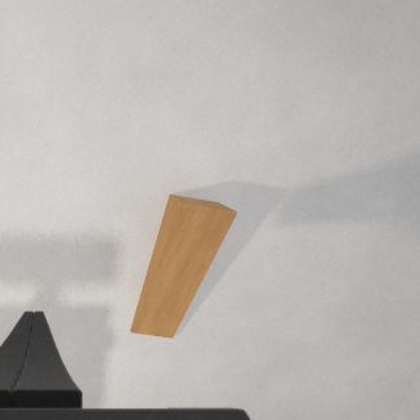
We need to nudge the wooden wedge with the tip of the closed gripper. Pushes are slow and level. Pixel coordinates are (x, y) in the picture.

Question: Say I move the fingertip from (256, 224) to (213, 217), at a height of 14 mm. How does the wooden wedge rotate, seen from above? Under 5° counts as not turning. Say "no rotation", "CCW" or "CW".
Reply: CCW
